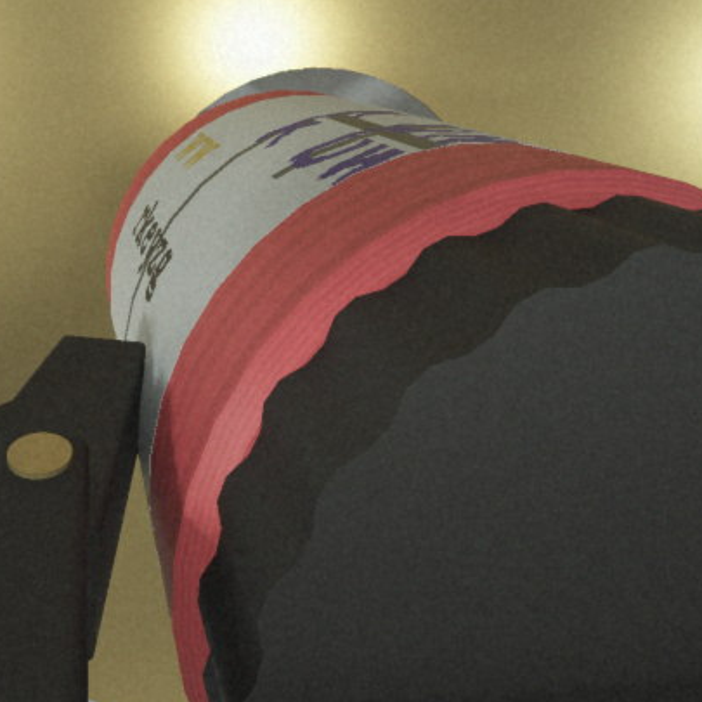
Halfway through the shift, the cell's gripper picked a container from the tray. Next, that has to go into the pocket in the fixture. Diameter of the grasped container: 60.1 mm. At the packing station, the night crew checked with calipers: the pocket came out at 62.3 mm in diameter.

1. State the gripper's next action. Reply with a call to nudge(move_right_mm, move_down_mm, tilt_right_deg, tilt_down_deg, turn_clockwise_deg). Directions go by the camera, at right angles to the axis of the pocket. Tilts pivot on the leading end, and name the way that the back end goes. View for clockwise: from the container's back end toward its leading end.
nudge(6.3, -2.4, -12, -1, 0)
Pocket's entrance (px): [315, 240]
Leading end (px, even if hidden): [282, 264]
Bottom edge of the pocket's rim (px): [313, 403]
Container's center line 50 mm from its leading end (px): [393, 379]
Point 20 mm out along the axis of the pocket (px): [326, 268]
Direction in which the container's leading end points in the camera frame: [-0.22, -0.18, 0.96]
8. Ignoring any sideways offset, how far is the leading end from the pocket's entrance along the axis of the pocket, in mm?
Unclear when looking along the axis: probably 0 to 13 mm. A side view would settle it.
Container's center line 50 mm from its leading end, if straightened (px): [303, 374]
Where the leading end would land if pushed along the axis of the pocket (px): [280, 253]
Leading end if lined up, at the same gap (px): [319, 251]
